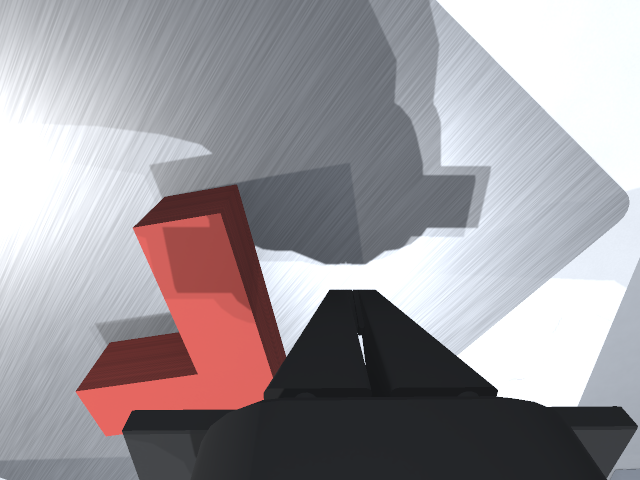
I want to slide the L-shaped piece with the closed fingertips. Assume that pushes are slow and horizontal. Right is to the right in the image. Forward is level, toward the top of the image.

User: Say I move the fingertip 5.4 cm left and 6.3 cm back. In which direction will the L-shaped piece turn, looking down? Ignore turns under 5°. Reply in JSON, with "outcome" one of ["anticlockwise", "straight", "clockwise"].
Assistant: {"outcome": "clockwise"}
